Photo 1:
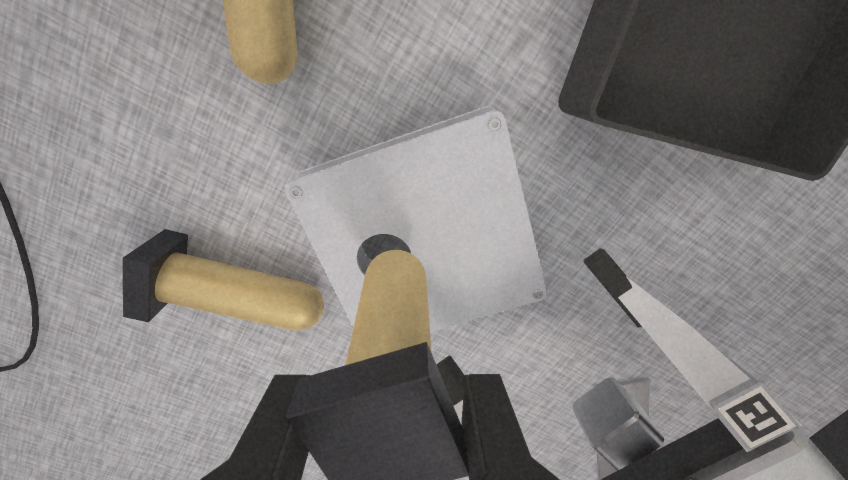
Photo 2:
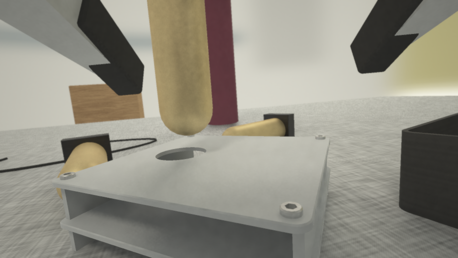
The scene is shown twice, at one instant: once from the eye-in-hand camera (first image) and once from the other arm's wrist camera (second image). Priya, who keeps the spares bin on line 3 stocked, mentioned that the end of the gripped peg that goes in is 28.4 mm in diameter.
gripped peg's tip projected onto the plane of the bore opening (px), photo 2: (190, 154)
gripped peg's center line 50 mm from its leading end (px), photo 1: (392, 328)
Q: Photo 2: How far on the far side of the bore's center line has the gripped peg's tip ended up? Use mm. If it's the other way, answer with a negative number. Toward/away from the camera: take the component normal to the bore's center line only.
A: -4.8
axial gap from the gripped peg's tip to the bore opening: 10.9 mm
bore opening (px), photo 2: (181, 153)
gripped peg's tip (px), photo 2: (188, 134)
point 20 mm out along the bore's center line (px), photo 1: (381, 278)
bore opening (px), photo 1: (384, 259)
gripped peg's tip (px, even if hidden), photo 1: (396, 266)
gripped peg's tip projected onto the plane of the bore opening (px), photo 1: (397, 256)
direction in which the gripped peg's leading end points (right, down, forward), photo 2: [0.07, 0.99, 0.15]
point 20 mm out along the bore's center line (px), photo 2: (177, 118)
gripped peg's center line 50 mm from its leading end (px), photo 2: (179, 40)
